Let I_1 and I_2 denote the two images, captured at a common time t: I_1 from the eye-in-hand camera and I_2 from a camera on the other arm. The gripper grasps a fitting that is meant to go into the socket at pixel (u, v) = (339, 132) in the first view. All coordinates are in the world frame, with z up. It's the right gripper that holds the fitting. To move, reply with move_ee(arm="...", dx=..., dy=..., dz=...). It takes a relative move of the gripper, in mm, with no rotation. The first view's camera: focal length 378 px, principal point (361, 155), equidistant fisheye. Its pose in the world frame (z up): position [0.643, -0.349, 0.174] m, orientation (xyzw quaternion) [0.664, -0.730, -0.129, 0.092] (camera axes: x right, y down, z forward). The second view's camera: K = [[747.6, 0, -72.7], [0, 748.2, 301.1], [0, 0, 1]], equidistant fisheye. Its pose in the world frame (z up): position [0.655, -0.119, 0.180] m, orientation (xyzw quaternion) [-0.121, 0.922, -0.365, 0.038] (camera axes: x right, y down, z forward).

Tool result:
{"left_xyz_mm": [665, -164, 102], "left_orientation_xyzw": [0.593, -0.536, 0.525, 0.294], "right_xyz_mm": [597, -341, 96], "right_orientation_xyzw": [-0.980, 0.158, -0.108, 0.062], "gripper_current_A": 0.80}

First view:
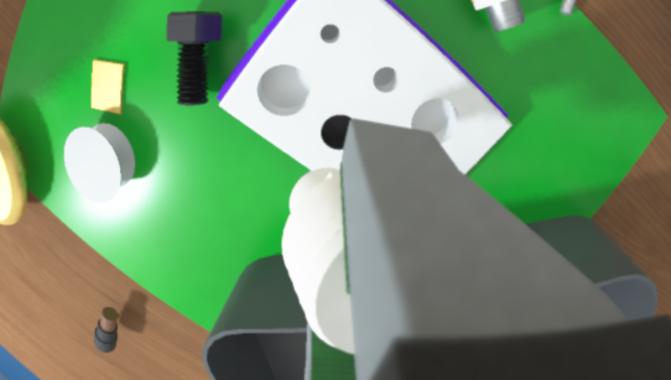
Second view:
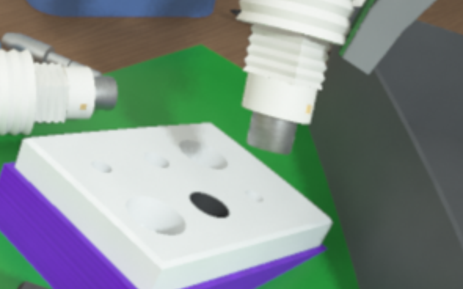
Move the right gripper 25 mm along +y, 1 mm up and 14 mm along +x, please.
move_ee(arm="right", dx=14, dy=25, dz=1)

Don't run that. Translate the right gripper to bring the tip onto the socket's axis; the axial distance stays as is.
move_ee(arm="right", dx=7, dy=-11, dz=-1)
